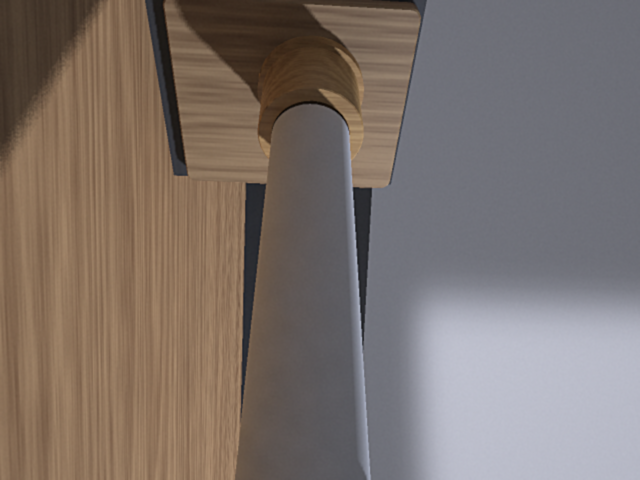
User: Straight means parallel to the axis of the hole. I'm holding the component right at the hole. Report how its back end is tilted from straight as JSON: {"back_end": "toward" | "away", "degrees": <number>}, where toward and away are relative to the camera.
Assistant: {"back_end": "away", "degrees": 2}
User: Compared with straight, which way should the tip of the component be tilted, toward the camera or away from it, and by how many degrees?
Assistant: Away from the camera, 2°
